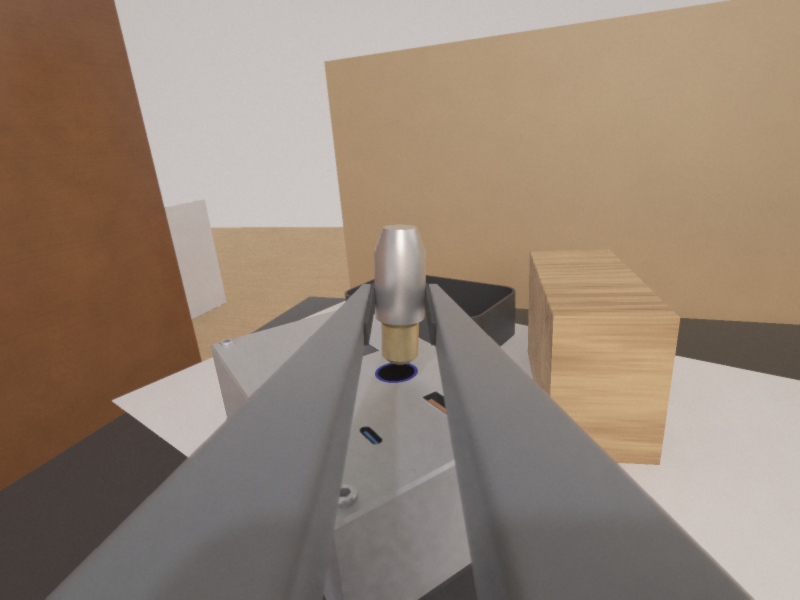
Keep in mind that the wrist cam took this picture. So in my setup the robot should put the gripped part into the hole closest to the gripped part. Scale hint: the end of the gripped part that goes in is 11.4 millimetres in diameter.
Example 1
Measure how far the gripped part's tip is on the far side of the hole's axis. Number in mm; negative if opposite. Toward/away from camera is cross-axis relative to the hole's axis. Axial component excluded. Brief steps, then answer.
Tip at (399, 358), hole at (396, 372)
Gap along the axis ≈ 7.2 mm
Pushed straight in, it lands at (401, 379)
Its miss has a component of 7.5 px to the near side
Scale that way ≈ 1.52 px/mm
Offset = 7.5 / 1.52 = 4.9 mm
Answer: -4.9
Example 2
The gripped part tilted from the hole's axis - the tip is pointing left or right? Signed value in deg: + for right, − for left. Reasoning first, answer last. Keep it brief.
Tip at (399, 358)
30 mm back along its center line: (399, 264)
If it were straight, that would be at (392, 265)
The difference has a component of 7.8 px right
At about 3.46 px/mm, that's 7.8 / 3.46 = 2.3 mm
Its back end leans asin(2.3 / 30) = 4° that way, so its tip points left
Answer: -4
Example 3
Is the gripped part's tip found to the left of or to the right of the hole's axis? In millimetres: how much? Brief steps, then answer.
Tip at (399, 358), hole at (396, 372)
Gap along the axis ≈ 7.2 mm
Pushed straight in, it lands at (401, 379)
Its miss has a component of 4.7 px right
Scale that way ≈ 3.12 px/mm
Offset = 4.7 / 3.12 = 1.5 mm
Answer: right, 1.5 mm
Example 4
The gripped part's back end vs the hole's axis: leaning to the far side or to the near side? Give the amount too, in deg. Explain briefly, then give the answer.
If it were straight, the gripped part would be seen about 63° from end-on
It's seen about 65° from end-on
Its back end leans 65 - 63 = 2° to the far side, so its tip points to the near side
Answer: far side, 2°
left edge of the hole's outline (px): (378, 373)
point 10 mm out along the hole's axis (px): (393, 344)
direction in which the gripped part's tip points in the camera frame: [0.00, 0.95, 0.31]
